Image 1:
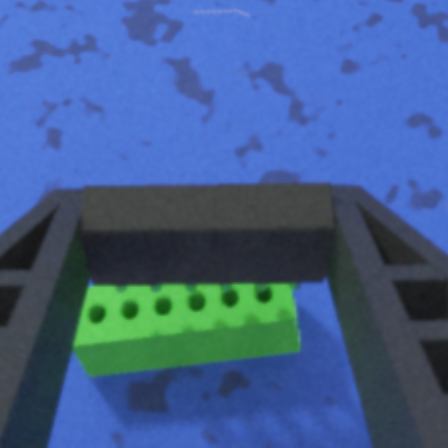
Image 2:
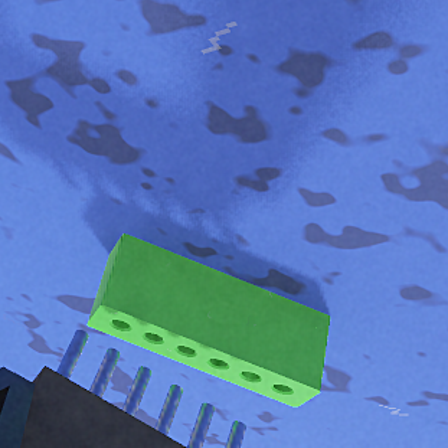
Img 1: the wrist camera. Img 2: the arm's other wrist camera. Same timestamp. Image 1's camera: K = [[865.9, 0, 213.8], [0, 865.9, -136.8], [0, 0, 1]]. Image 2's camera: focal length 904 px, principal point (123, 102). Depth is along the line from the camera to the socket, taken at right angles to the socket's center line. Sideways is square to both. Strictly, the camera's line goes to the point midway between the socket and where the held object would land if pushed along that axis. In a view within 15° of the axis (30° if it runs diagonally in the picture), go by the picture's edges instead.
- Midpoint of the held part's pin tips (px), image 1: (208, 284)
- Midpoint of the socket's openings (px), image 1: (180, 303)
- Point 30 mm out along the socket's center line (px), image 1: (141, 200)
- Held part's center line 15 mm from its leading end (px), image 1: (207, 243)
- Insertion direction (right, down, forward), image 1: [0.14, 0.76, 0.63]
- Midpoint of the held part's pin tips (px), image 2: (161, 379)
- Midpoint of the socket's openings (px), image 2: (202, 357)
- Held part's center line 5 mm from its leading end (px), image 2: (149, 410)
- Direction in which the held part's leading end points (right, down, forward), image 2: [0.36, -0.63, 0.69]
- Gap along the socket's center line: 5.4 mm
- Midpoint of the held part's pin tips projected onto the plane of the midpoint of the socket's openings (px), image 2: (170, 344)
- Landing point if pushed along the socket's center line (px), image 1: (213, 301)
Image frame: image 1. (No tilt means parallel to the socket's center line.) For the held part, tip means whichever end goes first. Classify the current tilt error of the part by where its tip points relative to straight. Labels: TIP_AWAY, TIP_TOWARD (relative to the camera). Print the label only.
TIP_AWAY
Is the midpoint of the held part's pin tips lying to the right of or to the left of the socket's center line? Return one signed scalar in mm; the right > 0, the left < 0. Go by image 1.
+4.8
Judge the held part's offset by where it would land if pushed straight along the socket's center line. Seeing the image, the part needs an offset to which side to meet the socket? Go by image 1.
The left
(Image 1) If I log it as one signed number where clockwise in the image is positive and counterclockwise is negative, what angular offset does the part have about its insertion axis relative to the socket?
3°
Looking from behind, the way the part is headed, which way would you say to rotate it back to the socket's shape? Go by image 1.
Counterclockwise.
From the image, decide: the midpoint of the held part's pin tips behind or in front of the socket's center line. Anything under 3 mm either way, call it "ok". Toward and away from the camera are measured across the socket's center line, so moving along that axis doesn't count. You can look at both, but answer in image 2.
ok
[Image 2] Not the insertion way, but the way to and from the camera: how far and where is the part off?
1.5 mm too close to the camera
